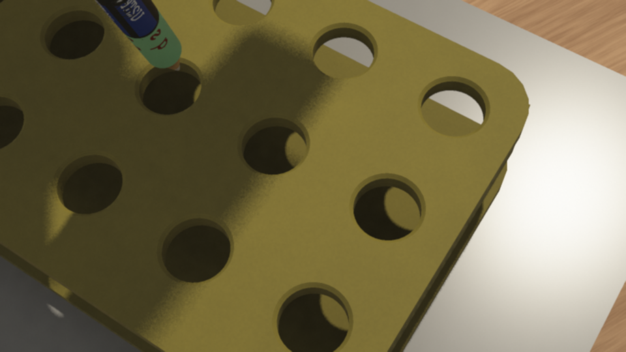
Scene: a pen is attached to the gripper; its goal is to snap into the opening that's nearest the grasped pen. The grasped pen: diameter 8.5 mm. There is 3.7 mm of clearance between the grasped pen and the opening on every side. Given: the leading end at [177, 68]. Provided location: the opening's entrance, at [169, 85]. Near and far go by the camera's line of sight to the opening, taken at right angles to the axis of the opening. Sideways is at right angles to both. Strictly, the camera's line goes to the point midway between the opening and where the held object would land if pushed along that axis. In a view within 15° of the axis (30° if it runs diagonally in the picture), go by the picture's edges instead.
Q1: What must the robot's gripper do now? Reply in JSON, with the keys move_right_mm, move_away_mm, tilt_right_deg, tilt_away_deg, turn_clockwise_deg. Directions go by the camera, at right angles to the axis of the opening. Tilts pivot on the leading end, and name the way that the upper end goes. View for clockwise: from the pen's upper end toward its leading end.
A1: {"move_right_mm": -3.4, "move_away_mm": 2.0, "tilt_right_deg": 7, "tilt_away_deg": 15, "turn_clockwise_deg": 0}
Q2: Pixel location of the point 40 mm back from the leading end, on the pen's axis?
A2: [131, 9]
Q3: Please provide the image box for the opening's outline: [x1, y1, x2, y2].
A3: [138, 59, 200, 112]
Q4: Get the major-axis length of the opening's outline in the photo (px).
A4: 63 px
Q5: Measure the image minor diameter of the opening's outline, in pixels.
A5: 52 px
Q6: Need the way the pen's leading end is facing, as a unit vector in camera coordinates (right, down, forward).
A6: [0.07, 0.17, 0.98]
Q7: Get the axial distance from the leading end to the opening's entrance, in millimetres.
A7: 8.6 mm
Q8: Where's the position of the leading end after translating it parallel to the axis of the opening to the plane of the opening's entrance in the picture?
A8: [184, 87]
